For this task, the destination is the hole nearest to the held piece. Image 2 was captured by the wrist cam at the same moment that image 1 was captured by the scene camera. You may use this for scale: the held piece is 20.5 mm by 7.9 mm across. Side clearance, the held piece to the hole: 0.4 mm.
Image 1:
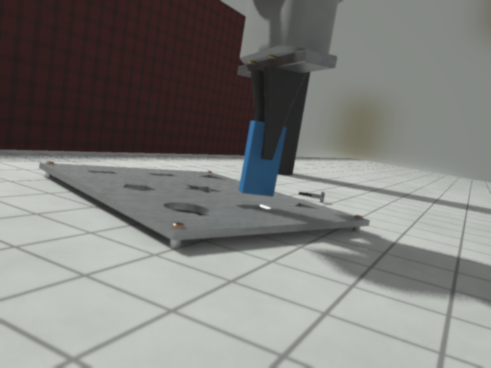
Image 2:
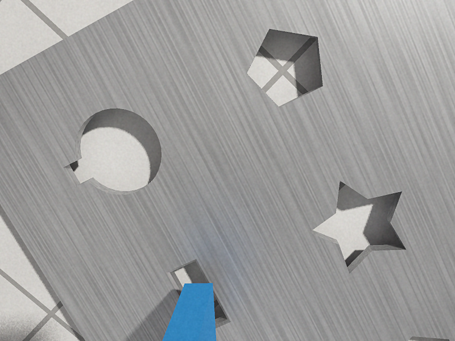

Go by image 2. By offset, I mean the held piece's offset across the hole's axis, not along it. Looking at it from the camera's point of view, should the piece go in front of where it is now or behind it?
front
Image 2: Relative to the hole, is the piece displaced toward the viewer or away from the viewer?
Away from the viewer
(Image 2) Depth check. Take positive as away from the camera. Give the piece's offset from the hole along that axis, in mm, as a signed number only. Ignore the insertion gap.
+0.7
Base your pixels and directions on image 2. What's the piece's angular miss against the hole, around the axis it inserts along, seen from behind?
24 degrees clockwise
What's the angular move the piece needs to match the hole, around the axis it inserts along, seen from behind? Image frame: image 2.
24 degrees counterclockwise
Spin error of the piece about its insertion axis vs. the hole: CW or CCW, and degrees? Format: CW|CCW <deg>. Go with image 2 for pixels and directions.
CW 24
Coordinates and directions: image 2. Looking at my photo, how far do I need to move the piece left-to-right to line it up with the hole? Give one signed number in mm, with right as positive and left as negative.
-1.9 mm
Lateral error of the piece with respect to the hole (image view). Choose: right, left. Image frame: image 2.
Right
